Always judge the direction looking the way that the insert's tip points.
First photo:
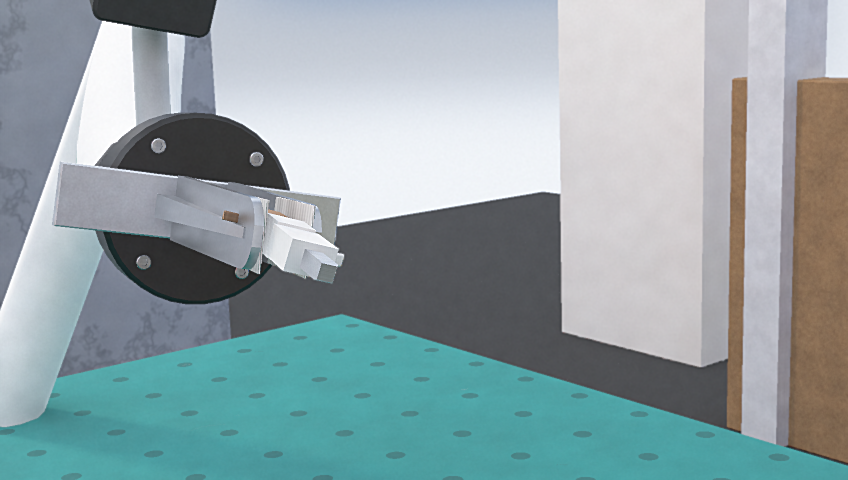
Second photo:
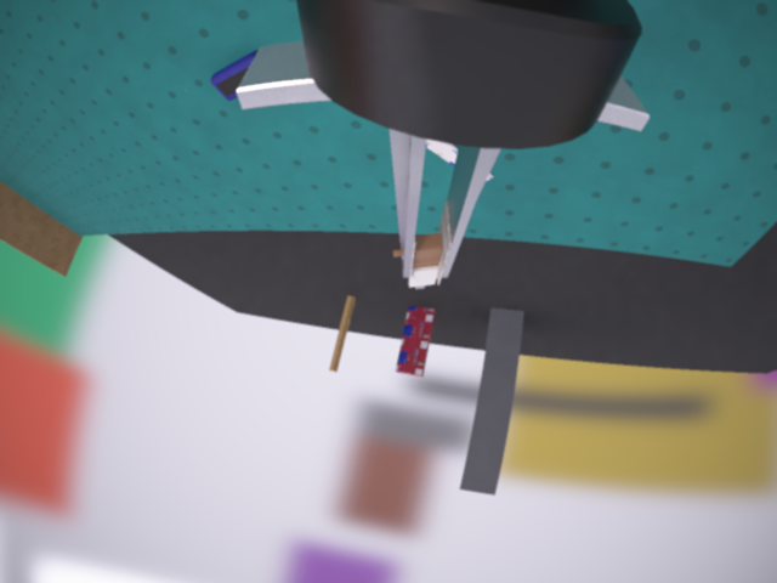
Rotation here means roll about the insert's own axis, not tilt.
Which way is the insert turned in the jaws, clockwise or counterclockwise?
counterclockwise
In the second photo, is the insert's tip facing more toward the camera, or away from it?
away
